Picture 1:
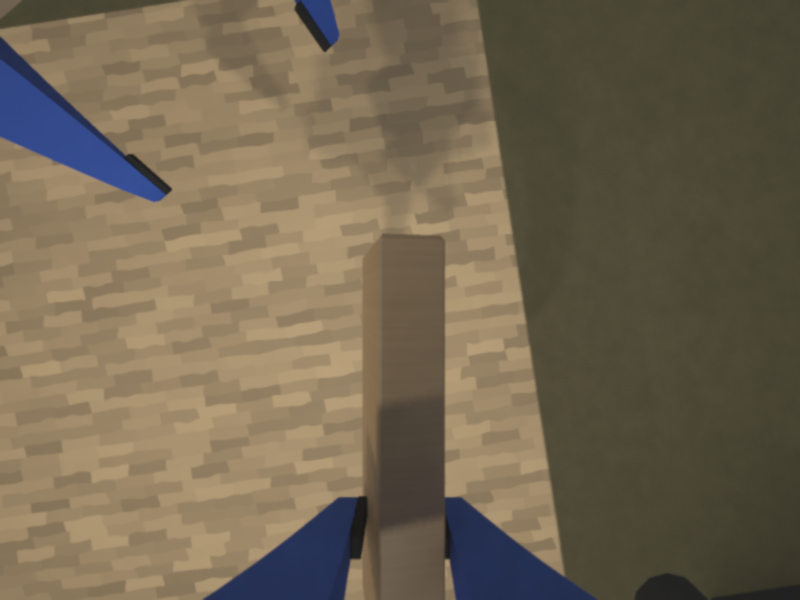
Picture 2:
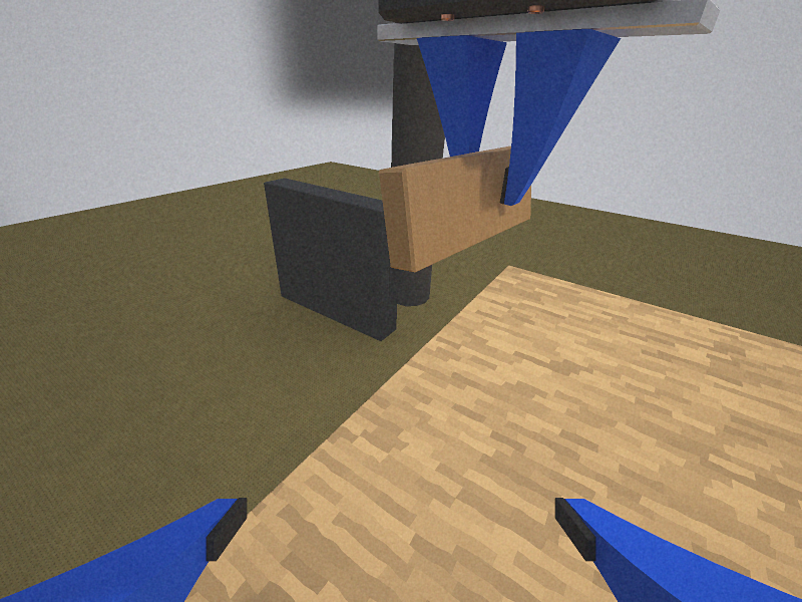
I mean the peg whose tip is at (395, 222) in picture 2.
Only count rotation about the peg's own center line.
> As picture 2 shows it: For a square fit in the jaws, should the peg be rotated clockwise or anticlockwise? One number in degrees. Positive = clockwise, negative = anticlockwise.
11
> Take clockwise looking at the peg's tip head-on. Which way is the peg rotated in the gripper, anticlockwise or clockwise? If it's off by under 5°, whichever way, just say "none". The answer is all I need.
Anticlockwise
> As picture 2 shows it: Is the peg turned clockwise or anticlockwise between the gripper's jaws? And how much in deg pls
11° anticlockwise
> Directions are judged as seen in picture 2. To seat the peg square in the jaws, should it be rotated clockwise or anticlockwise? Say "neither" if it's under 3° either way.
Clockwise
